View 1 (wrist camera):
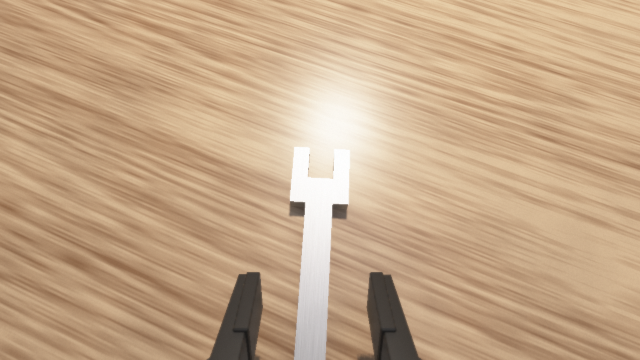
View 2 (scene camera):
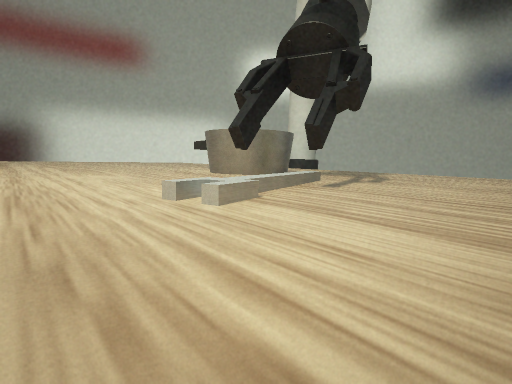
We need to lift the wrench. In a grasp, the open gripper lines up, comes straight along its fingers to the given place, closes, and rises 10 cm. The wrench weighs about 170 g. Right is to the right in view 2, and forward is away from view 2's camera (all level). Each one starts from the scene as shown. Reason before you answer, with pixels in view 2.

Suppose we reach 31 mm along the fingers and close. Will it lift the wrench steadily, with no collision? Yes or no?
Open fingertips: (223, 168) and (292, 171)
Their height above the table: 12 mm
Way in: clear.
The fingers overlap it by 4 mm from their tips.
Width at the pads: 13 mm
Once gripped, the pads press on it head-on.
Weight: about 170 g
Center of mass: (270, 181)
The pads can hold that.
Answer: Yes

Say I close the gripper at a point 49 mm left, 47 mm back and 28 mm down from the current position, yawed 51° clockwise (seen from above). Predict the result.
Open fingertips: (179, 183) and (173, 193)
Their height above the table: 3 mm
Way in: a finger hits the wrench at (224, 183).
Answer: A finger hits the wrench on the way in.
